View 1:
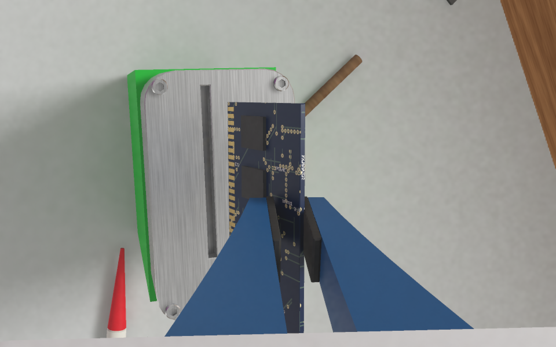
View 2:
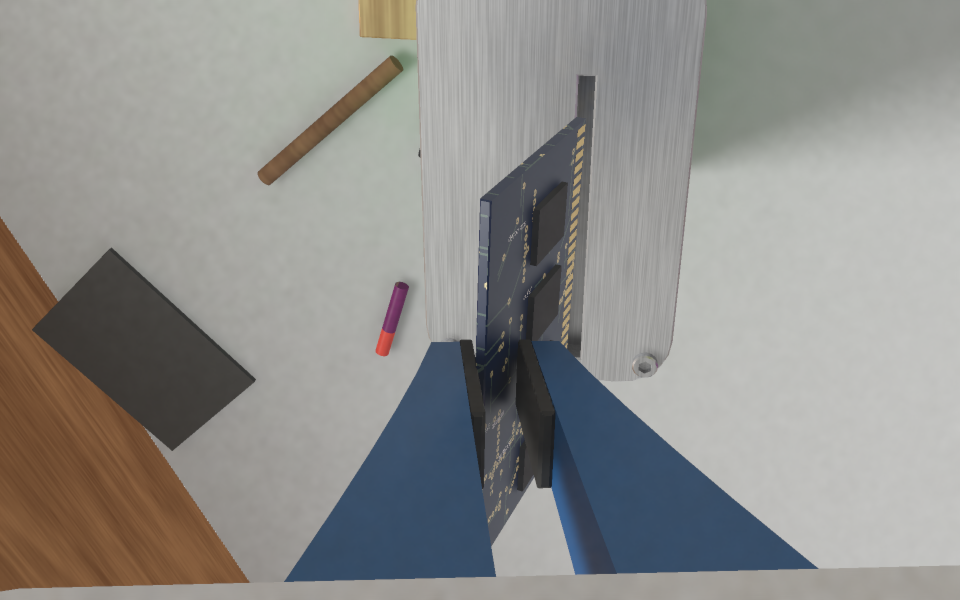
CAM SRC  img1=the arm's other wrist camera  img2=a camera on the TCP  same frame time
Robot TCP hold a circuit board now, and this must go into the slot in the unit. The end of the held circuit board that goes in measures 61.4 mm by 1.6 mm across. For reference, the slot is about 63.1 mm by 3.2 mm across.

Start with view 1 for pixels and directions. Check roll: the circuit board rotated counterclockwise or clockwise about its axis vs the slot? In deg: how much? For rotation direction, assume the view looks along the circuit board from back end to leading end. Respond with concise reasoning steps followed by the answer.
Across its leading end, its midline runs from [229, 105] to [232, 300]
Matched to the slot, that would run from [226, 105] to [235, 299]
So it's rolled about 2° clockwise
Final answer: Clockwise, 2°
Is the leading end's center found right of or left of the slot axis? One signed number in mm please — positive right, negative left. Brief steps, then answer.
Leading end at [230, 205], slot at [209, 174]
Gap along the axis ≈ 36.4 mm
Pushed straight in, it lands at [210, 184]
Its miss has a component of 0.8 px right
Scale that way ≈ 2.75 px/mm
Offset = 0.8 / 2.75 = 0.3 mm
Final answer: 0.3
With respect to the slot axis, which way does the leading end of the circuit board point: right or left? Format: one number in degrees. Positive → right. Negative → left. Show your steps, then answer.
Leading end at [230, 205]
30 mm back along its center line: [286, 225]
If it were straight, that would be at [256, 230]
The difference has a component of 31.3 px right
At about 3.85 px/mm, that's 31.3 / 3.85 = 8.1 mm
Its back end leans asin(8.1 / 30) = 16° that way, so its leading end points left
Final answer: -16
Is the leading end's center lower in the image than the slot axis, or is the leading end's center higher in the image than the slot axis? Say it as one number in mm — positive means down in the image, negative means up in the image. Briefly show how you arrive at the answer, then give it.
Leading end at [230, 205], slot at [209, 174]
Gap along the axis ≈ 36.4 mm
Pushed straight in, it lands at [210, 184]
Its miss has a component of 10.6 px down in the image
Scale that way ≈ 2.73 px/mm
Offset = 10.6 / 2.73 = 3.9 mm
Final answer: 3.9
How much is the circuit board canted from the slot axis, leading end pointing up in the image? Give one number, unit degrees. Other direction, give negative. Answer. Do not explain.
-1
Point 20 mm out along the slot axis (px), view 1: [219, 183]
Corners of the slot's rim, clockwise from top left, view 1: [200, 85], [209, 85], [217, 257], [208, 258]
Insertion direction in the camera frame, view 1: [-0.28, -0.14, 0.95]
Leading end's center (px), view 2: [567, 290]
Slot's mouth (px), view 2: [579, 227]
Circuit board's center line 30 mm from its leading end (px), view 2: [499, 377]
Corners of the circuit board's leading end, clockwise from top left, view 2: [576, 122], [586, 124], [560, 431], [552, 428]
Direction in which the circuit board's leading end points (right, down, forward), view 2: [0.41, -0.43, 0.81]
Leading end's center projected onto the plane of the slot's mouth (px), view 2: [579, 210]
